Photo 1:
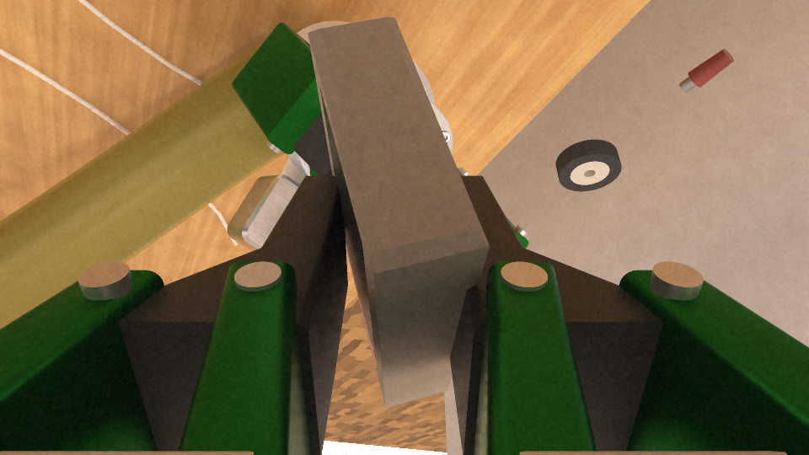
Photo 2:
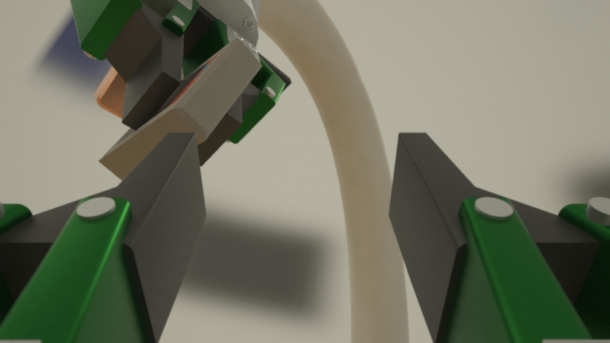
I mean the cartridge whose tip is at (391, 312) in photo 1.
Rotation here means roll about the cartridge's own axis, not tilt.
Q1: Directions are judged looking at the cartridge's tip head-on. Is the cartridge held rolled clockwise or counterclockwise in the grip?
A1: clockwise
